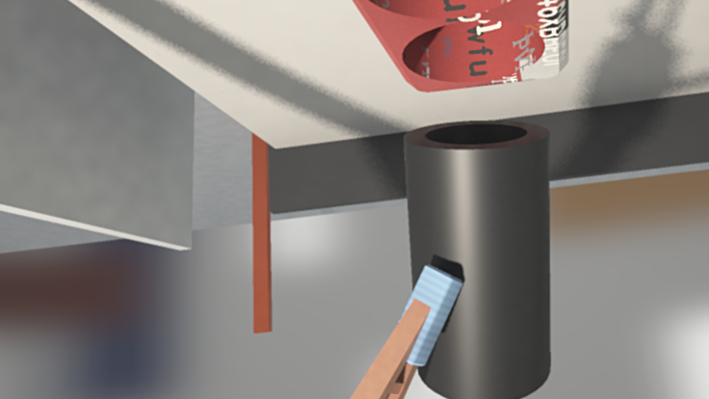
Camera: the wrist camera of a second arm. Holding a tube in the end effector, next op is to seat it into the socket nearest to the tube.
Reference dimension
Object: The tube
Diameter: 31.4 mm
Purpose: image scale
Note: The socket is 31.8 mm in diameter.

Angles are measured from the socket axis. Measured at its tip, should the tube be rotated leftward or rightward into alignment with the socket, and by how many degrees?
Leftward, 2.0°
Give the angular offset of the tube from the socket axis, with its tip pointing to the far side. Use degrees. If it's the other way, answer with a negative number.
-29.0
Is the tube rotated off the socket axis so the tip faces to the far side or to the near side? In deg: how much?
near side, 29.0°
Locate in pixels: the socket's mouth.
(473, 54)
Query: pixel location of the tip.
(475, 133)
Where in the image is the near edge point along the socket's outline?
(471, 21)
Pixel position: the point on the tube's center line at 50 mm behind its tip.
(482, 342)
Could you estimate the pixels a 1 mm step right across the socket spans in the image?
4.5
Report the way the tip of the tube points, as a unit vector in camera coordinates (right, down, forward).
[-0.05, -0.97, -0.22]
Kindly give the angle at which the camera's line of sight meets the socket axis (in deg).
65.3°
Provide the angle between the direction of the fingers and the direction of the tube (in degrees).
35.7°
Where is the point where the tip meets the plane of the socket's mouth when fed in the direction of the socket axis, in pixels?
(470, 57)
